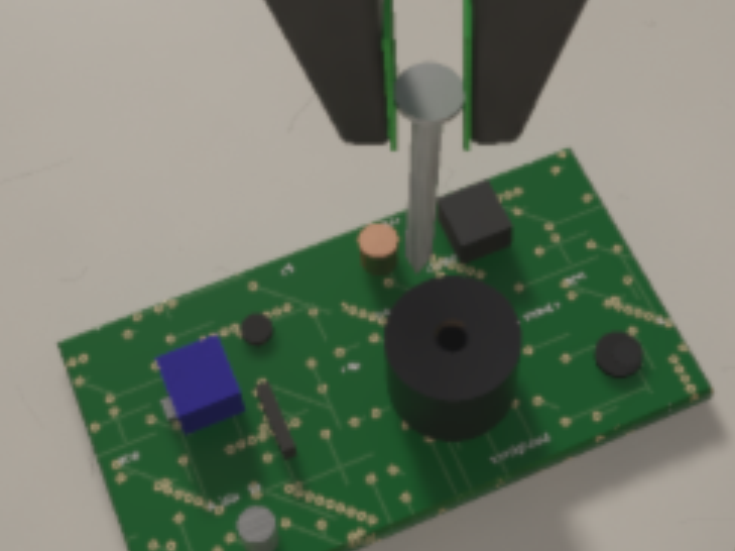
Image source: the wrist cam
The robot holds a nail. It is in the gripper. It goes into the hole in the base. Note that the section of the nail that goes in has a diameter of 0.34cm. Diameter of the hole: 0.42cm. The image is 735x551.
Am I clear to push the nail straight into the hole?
Not yet. Swing the nail's top 2° left, pivoting on its bottom. Shift the nail 4.7 mm right and 1.3 mm to the near side. Then slide it straight in.
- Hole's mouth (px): (452,336)
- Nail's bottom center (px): (417,271)
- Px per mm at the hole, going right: 7.3
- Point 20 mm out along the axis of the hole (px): (454,266)
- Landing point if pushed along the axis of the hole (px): (418,328)
